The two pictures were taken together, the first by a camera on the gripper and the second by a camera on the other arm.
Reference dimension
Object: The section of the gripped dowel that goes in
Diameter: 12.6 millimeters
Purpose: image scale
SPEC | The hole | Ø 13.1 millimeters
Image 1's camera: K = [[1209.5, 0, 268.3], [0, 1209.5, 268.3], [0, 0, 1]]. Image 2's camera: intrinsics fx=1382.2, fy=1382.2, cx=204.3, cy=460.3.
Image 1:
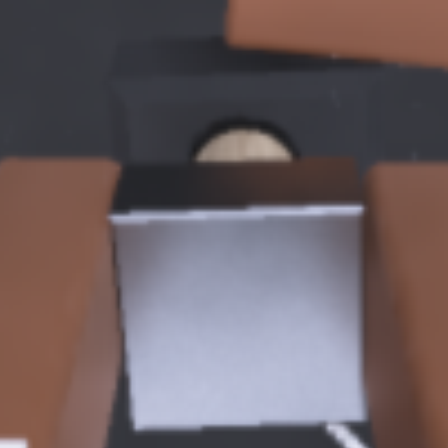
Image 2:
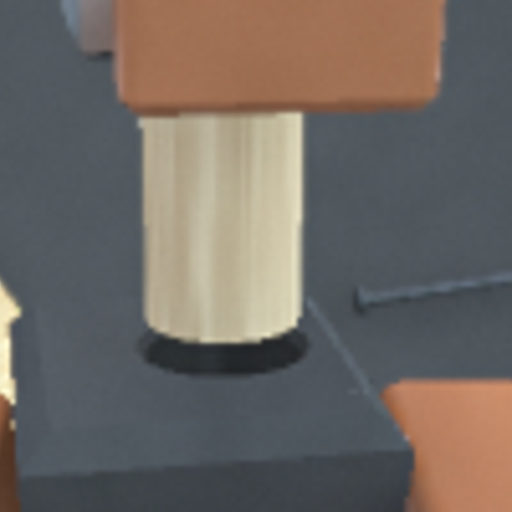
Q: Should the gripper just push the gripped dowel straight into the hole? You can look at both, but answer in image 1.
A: Yes. It's lined up and straight, so guide it straight in.
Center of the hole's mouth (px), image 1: [242, 172]
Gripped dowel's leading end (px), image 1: [243, 180]
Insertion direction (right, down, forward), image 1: [-0.01, -0.44, 0.90]
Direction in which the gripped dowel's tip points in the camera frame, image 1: [-0.01, -0.44, 0.90]
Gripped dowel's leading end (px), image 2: [222, 316]
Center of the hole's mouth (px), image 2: [222, 344]
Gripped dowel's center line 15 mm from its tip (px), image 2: [222, 134]
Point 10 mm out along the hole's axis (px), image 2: [221, 228]
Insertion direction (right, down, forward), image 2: [0.01, 0.90, 0.43]
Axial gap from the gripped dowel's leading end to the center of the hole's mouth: 2.6 mm
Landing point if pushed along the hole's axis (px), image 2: [222, 345]
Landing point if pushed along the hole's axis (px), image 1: [244, 172]
